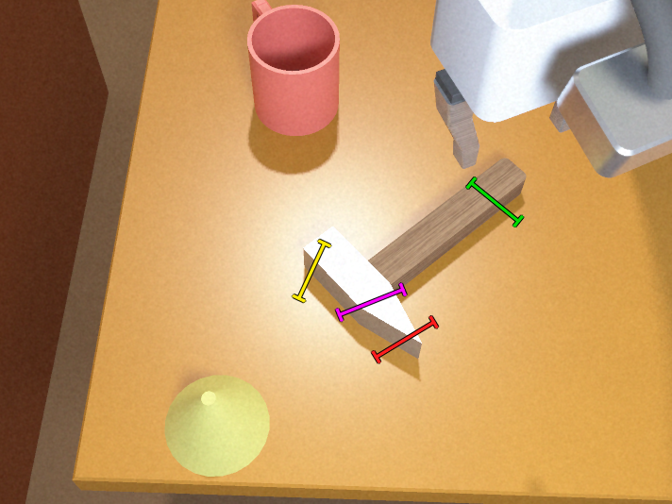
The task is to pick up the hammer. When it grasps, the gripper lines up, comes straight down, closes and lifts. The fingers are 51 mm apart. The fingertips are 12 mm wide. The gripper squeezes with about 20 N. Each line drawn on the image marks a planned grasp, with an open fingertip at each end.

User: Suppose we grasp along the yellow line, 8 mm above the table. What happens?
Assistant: A finger hits the hammer on the way in.
